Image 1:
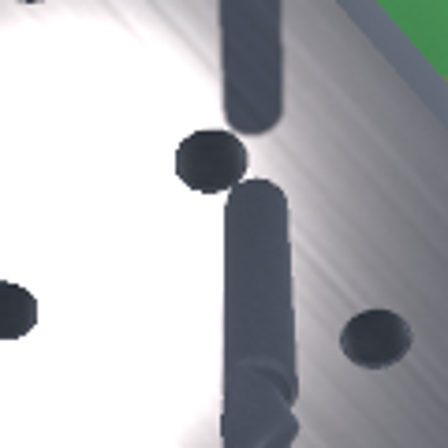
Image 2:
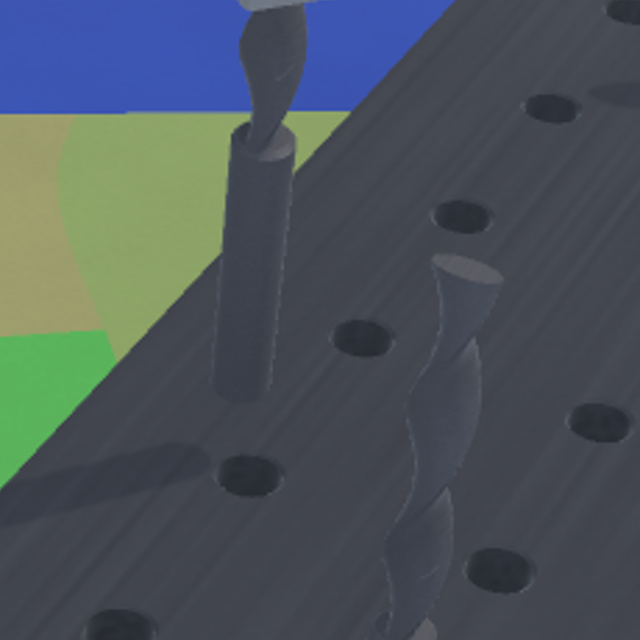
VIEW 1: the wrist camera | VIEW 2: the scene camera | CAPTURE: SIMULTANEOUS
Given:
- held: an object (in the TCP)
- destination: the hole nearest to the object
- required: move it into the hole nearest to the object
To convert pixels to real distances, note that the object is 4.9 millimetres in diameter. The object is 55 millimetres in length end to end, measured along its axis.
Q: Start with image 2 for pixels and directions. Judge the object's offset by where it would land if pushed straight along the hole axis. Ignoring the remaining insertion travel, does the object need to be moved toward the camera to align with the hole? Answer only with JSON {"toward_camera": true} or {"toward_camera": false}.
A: {"toward_camera": true}
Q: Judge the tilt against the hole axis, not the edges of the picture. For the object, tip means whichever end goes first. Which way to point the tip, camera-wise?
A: Toward the camera.
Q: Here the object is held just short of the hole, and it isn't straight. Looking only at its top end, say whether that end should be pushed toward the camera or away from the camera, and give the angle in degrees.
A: Away from the camera, 5.4°
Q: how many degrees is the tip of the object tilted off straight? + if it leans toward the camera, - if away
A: -5.4°
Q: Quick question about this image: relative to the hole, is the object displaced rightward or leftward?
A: It's displaced leftward.
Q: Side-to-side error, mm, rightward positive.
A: -1.5 mm
